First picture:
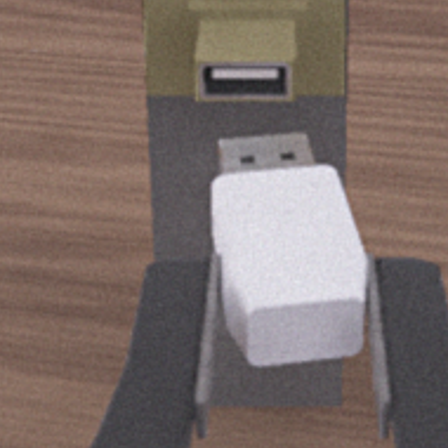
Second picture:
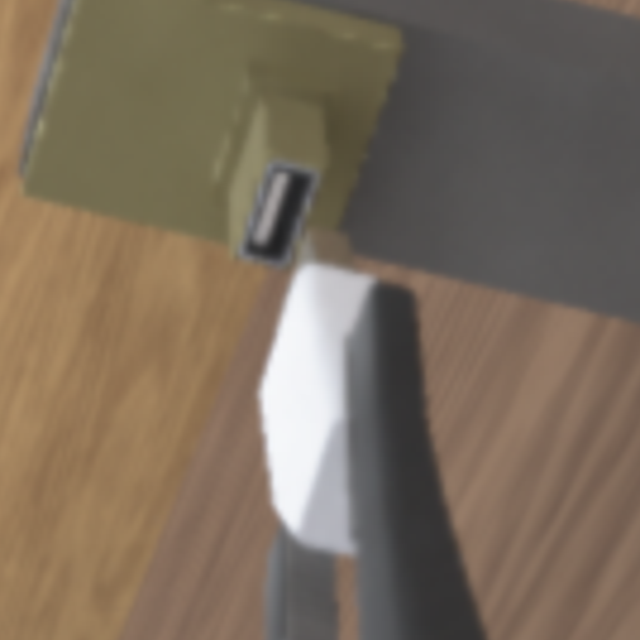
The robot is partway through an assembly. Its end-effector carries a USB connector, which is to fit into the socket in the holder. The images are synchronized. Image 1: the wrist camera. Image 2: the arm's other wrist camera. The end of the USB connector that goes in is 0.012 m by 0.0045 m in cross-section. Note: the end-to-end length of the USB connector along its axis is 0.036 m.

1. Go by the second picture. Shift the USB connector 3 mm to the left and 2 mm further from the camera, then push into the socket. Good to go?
No. Tilt the USB connector's back end 4° to the left and 8° further from the camera, pivoting on its tip. Then make that move, and push it straight in.
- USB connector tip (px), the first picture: (262, 149)
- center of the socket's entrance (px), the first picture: (245, 81)
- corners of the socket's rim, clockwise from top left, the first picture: (202, 66), (287, 66), (287, 95), (203, 95)
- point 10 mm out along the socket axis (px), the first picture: (242, 115)
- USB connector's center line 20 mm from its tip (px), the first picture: (284, 240)
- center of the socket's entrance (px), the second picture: (278, 214)
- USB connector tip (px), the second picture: (312, 280)
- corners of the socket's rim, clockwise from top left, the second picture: (273, 164), (314, 174), (283, 263), (242, 253)
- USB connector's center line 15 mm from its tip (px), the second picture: (328, 357)
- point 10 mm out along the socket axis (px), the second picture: (281, 269)
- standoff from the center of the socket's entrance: 15 mm
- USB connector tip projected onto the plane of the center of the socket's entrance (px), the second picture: (306, 198)
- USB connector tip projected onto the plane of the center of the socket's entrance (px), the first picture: (264, 95)
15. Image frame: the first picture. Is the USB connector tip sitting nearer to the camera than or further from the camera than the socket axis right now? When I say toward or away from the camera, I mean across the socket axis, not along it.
further
